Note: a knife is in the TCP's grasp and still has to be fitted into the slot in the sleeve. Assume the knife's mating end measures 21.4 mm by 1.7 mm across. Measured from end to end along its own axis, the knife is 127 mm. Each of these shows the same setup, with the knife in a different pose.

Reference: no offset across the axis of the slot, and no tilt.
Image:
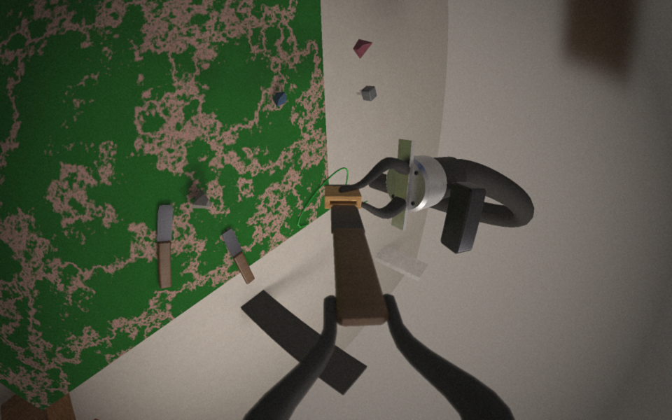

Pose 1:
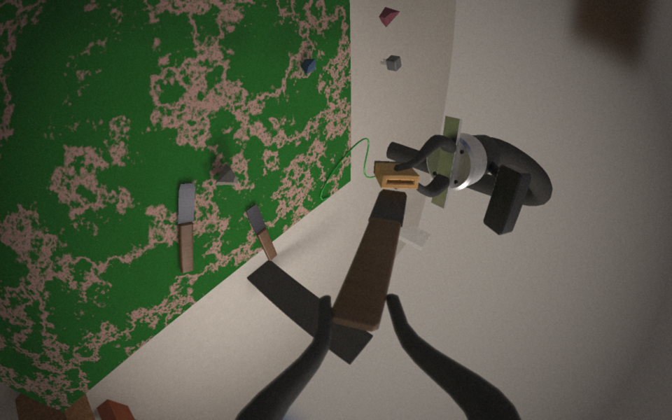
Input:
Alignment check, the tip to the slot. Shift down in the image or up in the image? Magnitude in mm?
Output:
up, 6 mm
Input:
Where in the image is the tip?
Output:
[394, 190]

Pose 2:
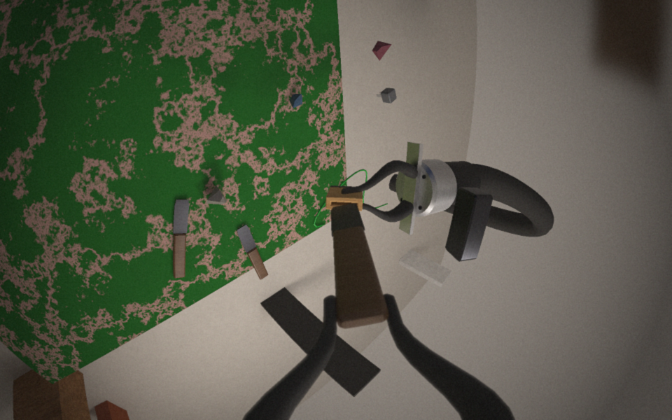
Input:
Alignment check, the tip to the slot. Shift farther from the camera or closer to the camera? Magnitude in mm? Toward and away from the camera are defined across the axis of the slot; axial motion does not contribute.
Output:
farther, 2 mm
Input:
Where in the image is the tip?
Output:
[343, 205]

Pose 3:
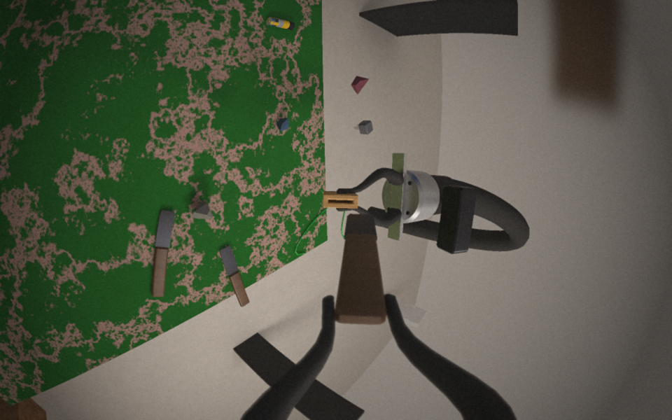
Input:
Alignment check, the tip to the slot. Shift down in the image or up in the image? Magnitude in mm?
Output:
up, 8 mm
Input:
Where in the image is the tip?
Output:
[360, 214]

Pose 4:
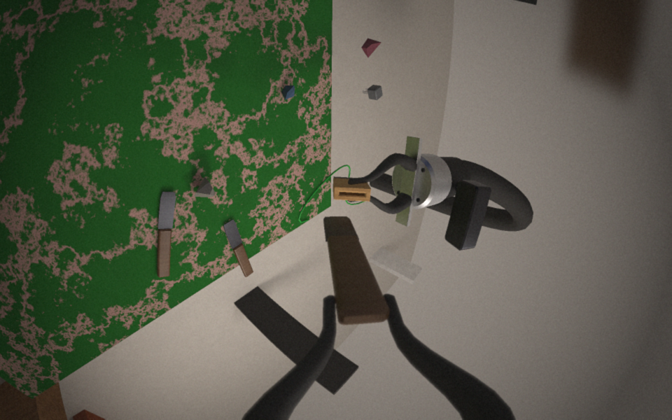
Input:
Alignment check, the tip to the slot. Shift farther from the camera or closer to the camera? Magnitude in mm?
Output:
closer, 13 mm
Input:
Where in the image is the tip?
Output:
[335, 216]

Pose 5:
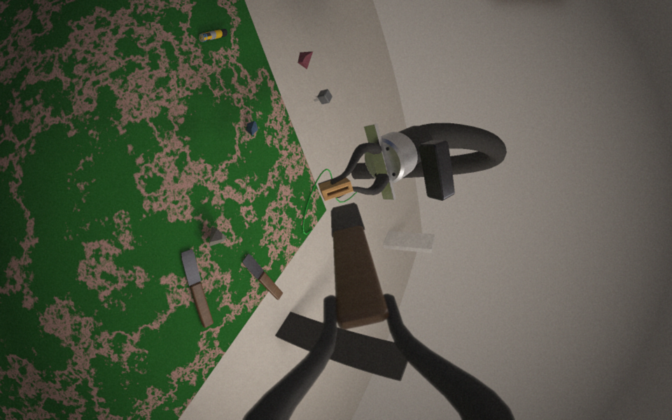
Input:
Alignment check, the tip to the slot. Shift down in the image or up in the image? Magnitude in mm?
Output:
down, 1 mm
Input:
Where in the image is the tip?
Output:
[343, 205]

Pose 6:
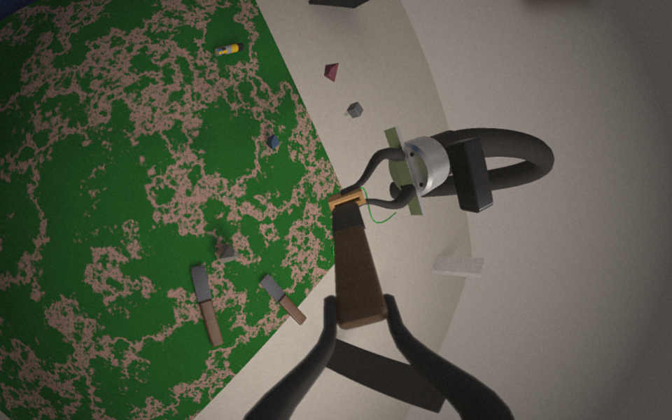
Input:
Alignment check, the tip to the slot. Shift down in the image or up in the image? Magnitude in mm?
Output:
0 mm
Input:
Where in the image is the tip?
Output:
[344, 205]

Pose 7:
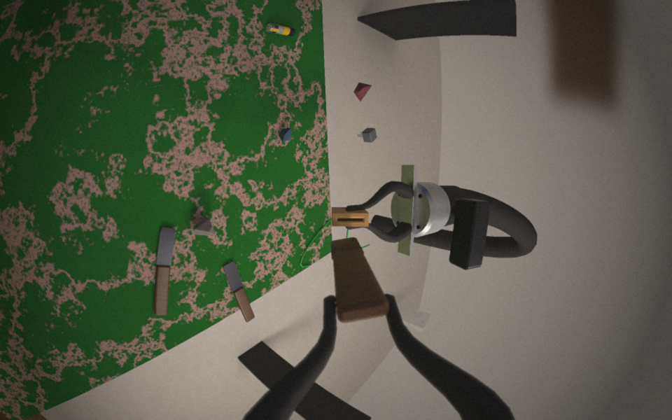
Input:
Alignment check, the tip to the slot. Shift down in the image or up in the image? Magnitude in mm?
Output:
up, 16 mm
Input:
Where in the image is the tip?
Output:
[343, 239]
